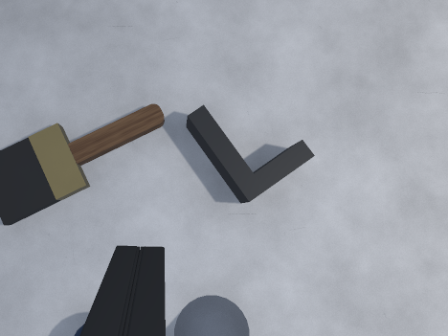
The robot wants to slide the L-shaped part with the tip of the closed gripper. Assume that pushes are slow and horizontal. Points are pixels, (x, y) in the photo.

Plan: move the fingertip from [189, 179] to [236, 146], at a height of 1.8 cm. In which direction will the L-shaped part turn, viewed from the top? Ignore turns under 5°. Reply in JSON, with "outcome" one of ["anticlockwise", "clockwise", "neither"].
{"outcome": "clockwise"}
